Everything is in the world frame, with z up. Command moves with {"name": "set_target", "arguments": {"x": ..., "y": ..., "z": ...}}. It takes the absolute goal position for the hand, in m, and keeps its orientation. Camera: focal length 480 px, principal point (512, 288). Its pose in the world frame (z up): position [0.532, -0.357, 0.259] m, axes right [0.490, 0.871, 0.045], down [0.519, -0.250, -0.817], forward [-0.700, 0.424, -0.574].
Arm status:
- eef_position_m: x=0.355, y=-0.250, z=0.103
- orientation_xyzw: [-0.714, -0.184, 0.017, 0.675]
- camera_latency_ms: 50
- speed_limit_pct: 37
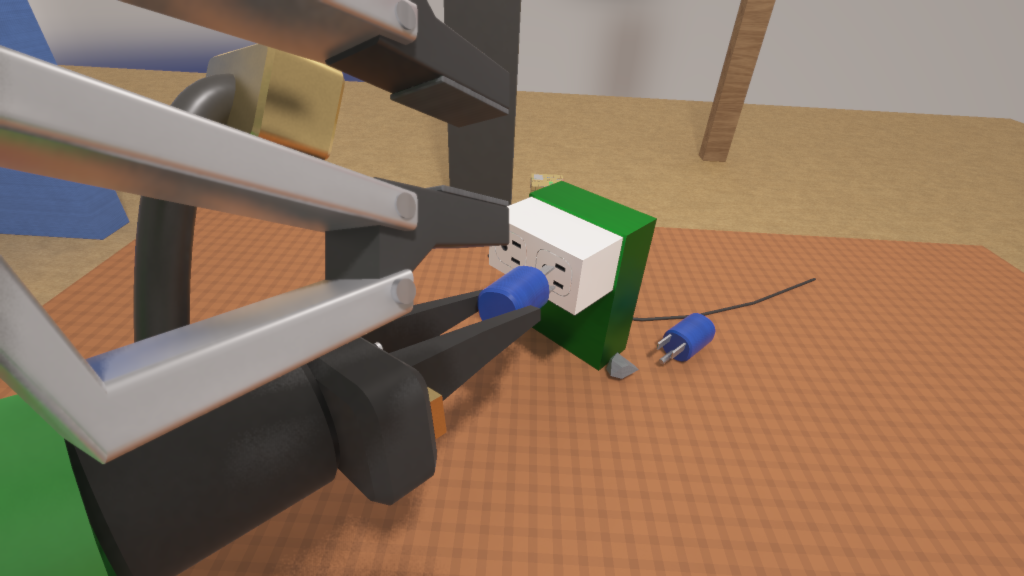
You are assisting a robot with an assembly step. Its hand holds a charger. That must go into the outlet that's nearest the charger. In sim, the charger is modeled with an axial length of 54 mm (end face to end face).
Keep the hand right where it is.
{"name": "set_target", "arguments": {"x": 0.355, "y": -0.250, "z": 0.103}}
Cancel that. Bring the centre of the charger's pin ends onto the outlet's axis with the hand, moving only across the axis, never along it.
{"name": "set_target", "arguments": {"x": 0.355, "y": -0.250, "z": 0.101}}
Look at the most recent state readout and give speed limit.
37%
